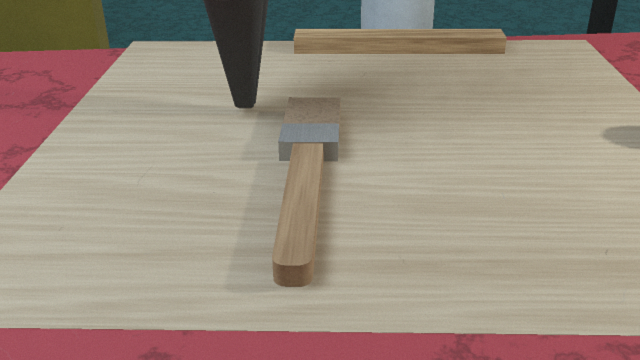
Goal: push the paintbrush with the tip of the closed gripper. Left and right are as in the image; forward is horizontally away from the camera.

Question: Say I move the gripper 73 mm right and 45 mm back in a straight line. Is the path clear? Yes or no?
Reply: No
